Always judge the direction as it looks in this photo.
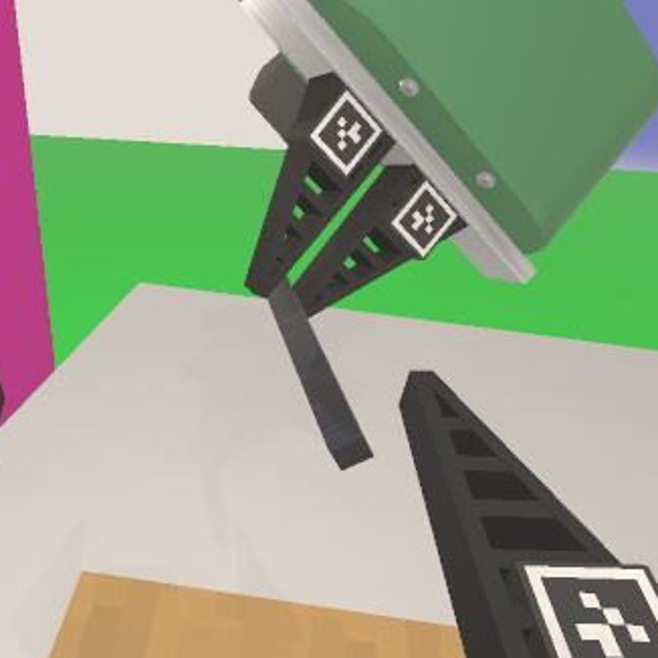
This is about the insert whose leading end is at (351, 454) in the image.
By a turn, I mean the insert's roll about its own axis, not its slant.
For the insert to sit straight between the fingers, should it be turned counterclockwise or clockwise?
Counterclockwise
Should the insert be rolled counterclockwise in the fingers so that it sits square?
Yes
